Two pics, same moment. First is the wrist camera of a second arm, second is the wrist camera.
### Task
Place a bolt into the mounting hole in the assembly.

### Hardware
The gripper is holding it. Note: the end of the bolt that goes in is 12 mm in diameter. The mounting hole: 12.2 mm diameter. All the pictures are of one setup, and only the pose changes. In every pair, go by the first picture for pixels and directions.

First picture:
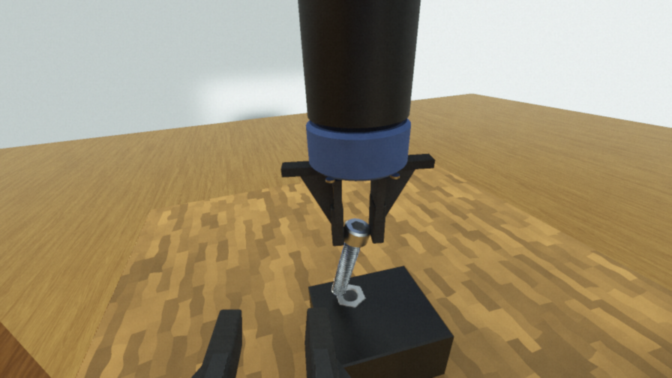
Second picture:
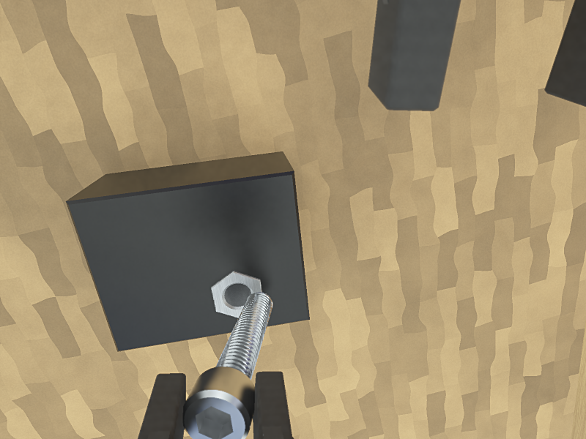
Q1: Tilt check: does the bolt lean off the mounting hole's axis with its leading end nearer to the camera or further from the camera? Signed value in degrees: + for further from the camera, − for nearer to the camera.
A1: 4.7
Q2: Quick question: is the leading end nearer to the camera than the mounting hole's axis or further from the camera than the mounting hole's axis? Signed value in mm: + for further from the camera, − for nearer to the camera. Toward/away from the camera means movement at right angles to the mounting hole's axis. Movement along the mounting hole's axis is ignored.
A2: -0.9
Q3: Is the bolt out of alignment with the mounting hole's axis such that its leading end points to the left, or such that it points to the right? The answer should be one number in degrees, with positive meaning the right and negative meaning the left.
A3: -13.1

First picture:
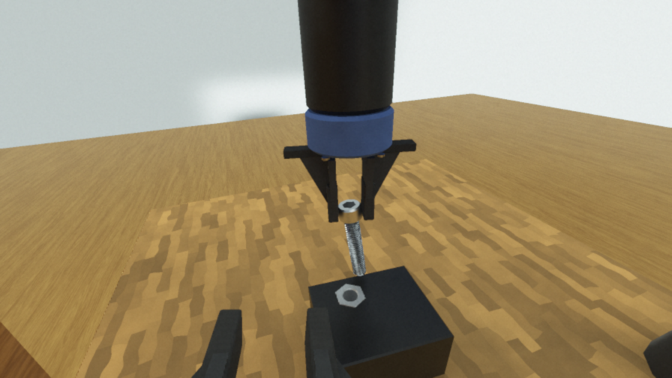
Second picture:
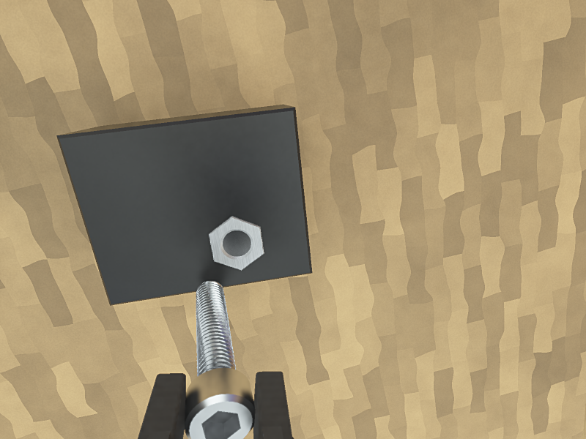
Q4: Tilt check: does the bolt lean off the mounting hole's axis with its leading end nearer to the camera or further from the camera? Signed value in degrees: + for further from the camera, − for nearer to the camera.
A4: 0.0
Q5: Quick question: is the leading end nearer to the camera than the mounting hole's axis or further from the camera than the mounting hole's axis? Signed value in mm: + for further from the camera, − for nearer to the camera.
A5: 21.6
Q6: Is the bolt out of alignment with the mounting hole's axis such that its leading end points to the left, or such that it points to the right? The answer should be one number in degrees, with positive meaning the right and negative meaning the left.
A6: 7.1

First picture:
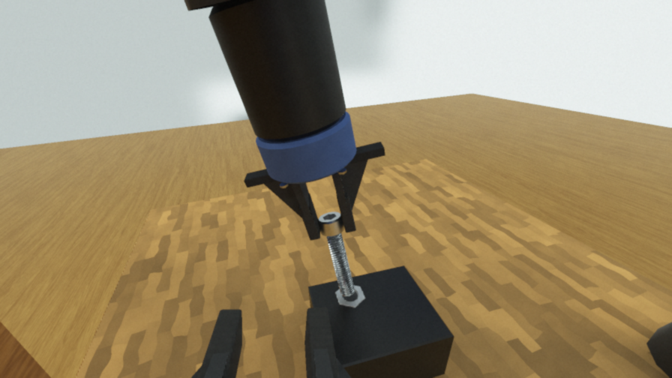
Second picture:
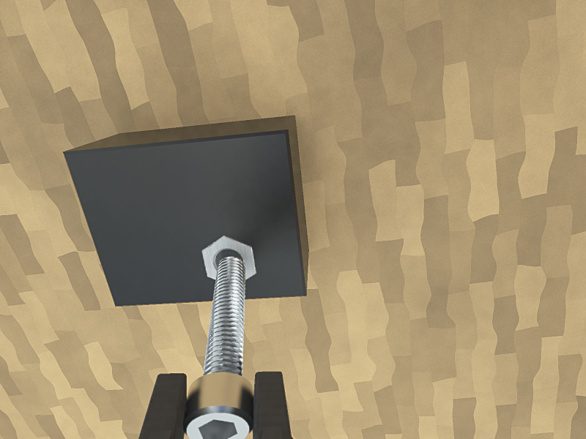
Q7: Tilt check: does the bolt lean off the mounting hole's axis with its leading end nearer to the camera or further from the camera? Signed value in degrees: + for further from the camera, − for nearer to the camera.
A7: -7.7
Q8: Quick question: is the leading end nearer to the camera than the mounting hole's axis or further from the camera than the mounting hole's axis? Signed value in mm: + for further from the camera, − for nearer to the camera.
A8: -0.5
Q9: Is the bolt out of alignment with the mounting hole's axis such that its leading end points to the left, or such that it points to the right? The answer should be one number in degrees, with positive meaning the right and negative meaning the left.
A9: 10.2
